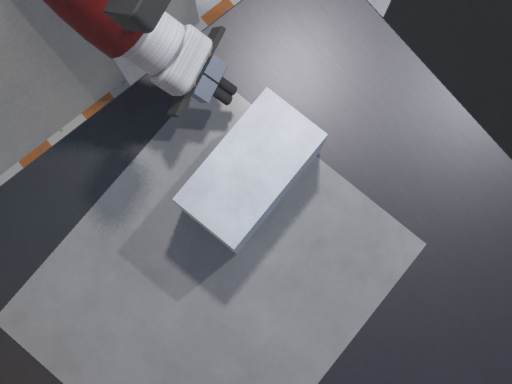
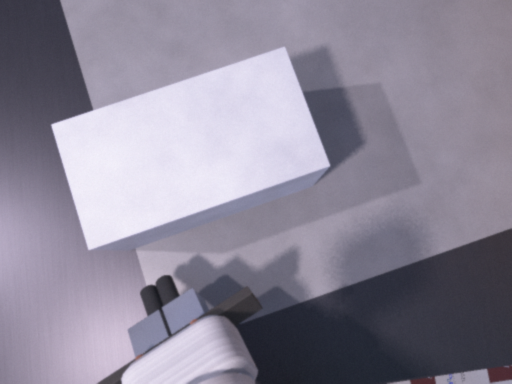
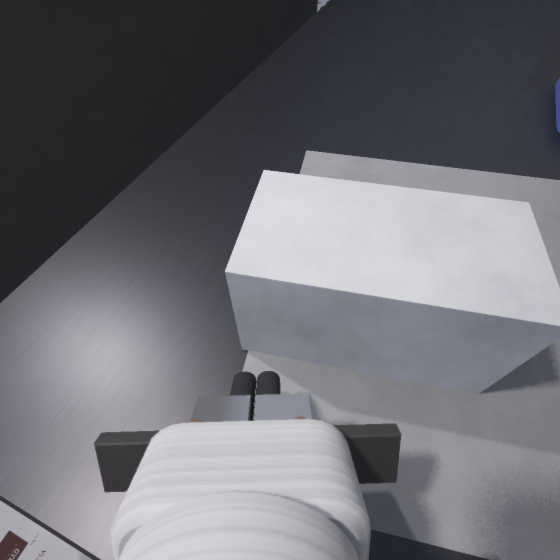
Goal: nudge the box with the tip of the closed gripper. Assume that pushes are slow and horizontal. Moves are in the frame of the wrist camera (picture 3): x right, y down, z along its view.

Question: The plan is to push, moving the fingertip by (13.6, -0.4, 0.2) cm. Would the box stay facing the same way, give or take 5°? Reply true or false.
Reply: true
